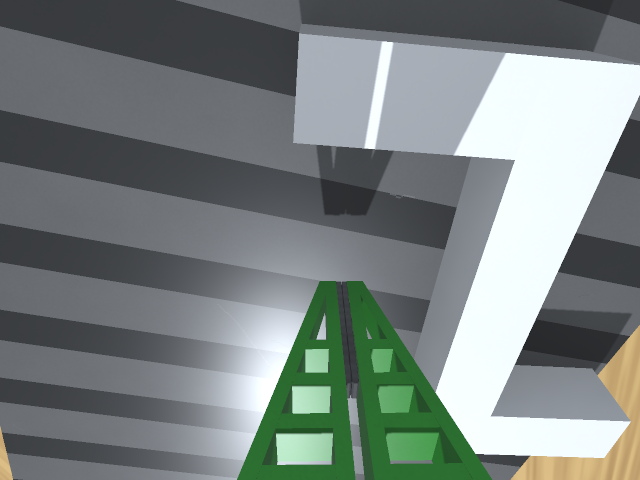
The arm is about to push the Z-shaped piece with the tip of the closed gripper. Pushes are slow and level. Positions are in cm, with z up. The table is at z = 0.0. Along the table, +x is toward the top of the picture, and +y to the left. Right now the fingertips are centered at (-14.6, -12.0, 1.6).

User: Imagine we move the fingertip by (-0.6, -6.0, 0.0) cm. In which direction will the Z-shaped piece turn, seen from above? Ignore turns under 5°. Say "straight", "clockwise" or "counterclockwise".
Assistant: straight

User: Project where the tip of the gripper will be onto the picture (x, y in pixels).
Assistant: (532, 300)

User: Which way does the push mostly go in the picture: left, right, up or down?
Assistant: right

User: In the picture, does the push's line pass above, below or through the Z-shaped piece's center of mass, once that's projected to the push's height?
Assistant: Through it

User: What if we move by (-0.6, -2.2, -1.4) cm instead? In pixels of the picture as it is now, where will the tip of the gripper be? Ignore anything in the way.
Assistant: (401, 275)

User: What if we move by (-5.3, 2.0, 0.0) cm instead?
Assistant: (283, 403)

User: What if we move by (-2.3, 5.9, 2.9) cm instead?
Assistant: (127, 425)

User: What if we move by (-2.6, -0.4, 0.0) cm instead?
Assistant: (349, 348)

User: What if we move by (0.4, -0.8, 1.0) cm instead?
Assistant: (370, 298)

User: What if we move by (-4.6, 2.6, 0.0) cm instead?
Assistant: (266, 391)
